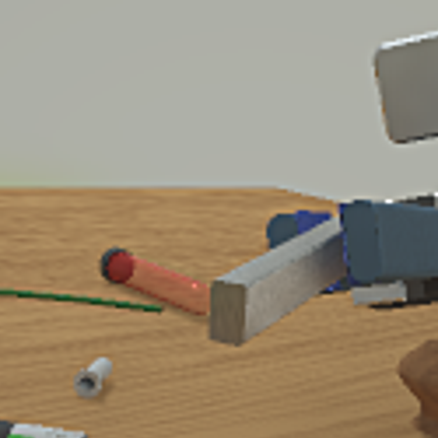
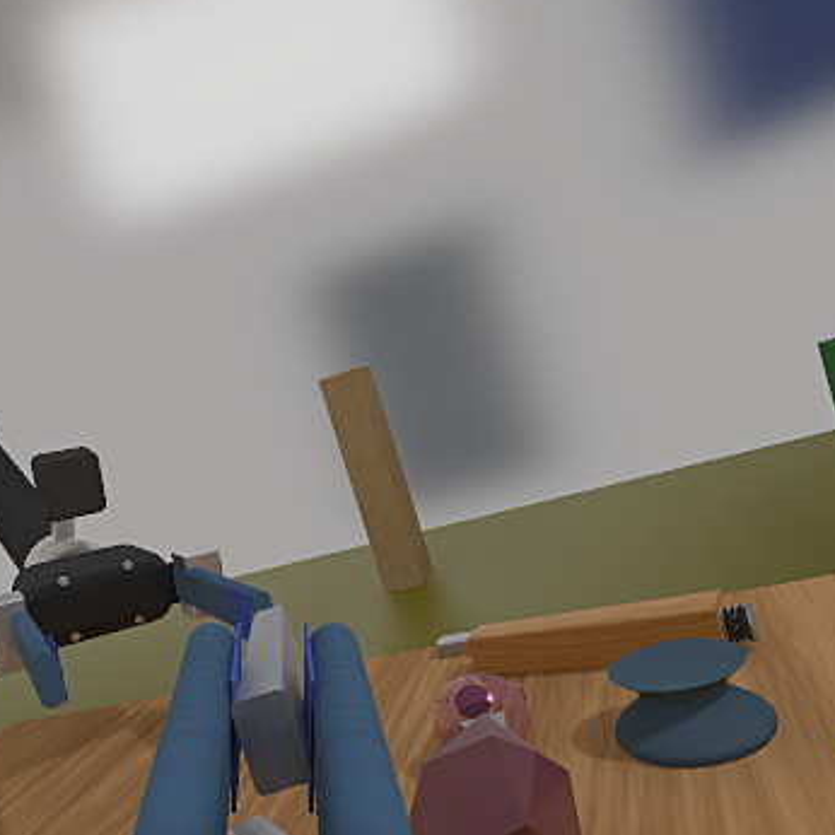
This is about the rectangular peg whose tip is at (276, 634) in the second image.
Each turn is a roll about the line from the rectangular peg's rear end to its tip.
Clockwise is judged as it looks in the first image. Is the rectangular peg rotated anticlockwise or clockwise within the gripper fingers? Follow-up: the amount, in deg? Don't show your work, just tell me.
18° clockwise

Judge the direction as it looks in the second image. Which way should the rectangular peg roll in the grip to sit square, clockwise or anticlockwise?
Clockwise

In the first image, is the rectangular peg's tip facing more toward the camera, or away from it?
Toward
